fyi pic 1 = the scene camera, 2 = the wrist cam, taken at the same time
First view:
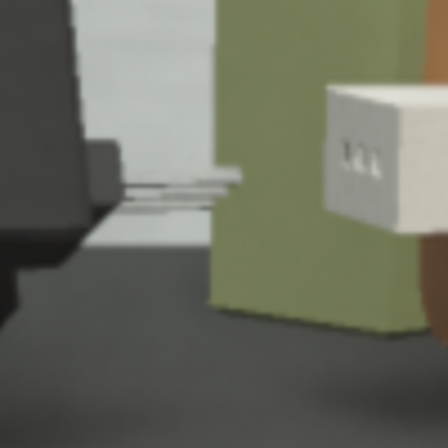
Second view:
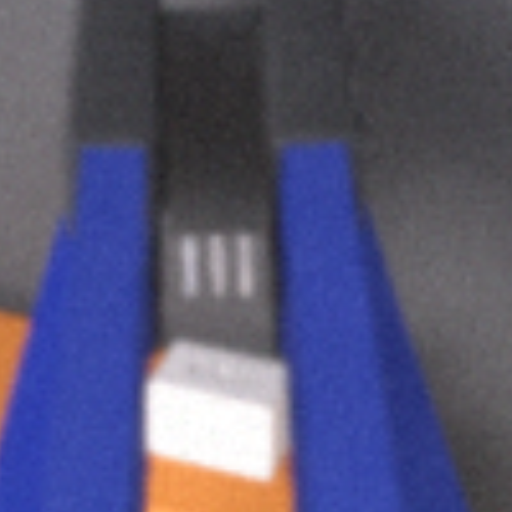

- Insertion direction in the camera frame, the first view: [0.95, -0.06, 0.30]
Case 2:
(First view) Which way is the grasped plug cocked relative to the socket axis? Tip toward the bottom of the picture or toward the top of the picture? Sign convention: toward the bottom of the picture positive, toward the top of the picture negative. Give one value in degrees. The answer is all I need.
-1
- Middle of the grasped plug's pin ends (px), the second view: (218, 291)
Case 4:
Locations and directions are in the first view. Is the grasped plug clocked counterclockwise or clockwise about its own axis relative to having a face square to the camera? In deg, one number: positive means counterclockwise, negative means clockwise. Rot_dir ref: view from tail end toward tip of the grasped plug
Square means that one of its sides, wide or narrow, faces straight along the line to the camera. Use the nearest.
16
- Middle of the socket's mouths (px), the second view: (222, 375)
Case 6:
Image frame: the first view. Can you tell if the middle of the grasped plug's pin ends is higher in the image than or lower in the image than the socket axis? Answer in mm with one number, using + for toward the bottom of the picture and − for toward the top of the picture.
1.6
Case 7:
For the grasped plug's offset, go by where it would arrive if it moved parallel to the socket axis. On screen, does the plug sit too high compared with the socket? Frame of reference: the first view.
No
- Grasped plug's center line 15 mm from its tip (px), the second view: (214, 152)
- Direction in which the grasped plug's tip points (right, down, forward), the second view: [0.02, 0.87, 0.49]
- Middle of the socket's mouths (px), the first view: (361, 158)
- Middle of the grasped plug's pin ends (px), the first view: (224, 189)
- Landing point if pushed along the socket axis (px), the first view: (365, 187)
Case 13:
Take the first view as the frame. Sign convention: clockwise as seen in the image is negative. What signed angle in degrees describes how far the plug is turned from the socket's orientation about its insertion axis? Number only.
22
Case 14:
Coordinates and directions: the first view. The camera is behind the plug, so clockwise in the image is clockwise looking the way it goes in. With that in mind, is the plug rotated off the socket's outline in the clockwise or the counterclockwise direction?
It's rotated off in the counterclockwise direction.
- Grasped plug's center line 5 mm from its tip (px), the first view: (138, 191)
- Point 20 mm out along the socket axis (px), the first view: (18, 163)
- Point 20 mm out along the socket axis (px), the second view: (218, 195)
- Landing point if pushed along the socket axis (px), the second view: (219, 364)
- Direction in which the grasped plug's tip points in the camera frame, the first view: [0.95, -0.07, 0.31]
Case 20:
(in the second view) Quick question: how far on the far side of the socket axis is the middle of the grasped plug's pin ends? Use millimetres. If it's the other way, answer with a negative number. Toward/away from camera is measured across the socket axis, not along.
1.7
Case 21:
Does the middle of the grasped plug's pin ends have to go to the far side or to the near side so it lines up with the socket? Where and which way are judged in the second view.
Near side
